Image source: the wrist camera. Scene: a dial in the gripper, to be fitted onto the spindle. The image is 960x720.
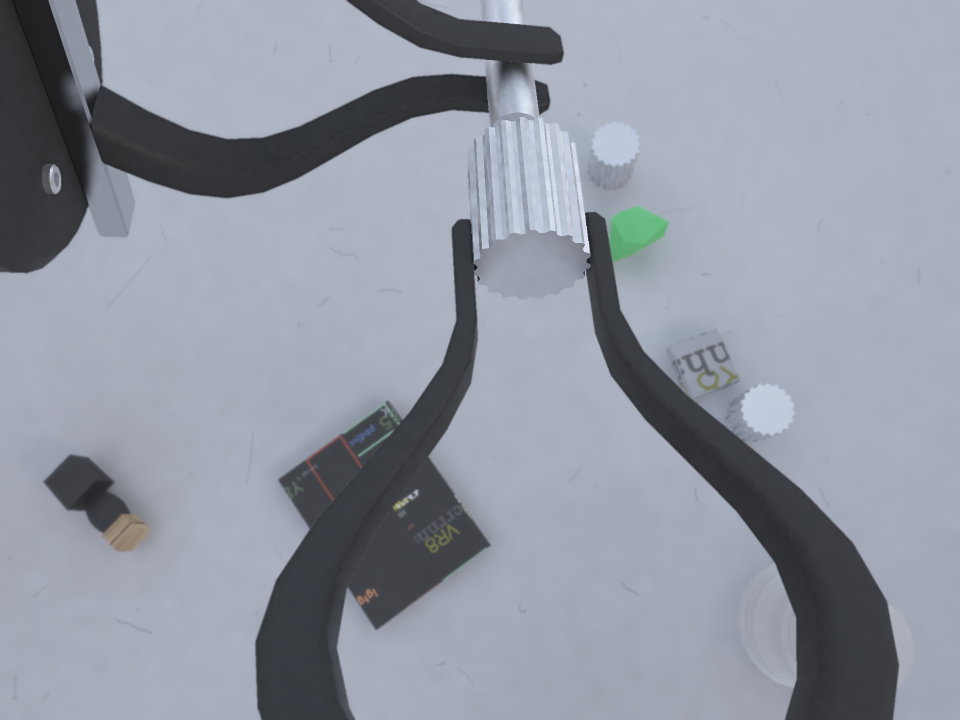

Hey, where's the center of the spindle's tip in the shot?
(515,132)

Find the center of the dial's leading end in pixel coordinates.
(521,157)

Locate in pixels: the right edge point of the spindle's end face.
(541,129)

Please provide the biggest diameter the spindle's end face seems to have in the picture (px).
51 px

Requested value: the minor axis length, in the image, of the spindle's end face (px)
38 px

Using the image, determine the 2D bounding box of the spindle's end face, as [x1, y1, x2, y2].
[490, 112, 541, 151]

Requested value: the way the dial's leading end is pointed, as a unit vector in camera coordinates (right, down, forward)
[-0.04, -0.87, 0.49]

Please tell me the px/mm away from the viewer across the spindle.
4.6

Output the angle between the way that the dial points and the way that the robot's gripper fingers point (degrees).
1 degree

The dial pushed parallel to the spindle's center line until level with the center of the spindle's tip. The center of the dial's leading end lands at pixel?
(517,121)

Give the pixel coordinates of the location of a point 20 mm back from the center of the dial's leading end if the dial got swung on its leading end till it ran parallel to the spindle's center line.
(532,254)

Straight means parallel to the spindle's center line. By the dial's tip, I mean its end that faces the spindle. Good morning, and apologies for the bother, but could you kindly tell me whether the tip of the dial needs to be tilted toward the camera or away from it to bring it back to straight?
Away

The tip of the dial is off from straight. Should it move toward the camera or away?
away

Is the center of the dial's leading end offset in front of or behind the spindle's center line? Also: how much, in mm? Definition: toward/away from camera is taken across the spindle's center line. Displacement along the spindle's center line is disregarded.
In front, 2.3 mm

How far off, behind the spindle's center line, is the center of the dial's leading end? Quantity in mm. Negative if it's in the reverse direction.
-2.3

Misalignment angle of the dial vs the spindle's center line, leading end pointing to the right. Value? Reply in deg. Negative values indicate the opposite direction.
1
